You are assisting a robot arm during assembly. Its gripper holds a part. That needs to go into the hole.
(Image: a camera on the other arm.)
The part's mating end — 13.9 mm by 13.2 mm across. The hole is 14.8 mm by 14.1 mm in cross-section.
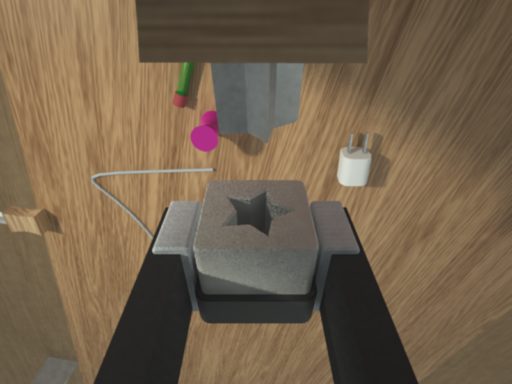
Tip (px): [255, 121]
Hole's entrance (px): [256, 209]
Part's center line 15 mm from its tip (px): [254, 26]
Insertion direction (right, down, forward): [0.00, 0.80, 0.61]
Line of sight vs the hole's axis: 49.1°
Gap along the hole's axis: 20.4 mm
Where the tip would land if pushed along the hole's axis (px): [255, 209]
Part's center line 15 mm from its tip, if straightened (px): [255, 22]

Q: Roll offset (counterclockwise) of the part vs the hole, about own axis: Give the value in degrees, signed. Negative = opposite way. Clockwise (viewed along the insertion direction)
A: -2.7

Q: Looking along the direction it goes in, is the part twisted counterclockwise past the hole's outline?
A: No.

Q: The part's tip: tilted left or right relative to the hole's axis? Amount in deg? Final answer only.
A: Right, 0.8°

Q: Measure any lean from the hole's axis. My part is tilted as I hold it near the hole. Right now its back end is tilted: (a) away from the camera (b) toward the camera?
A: b
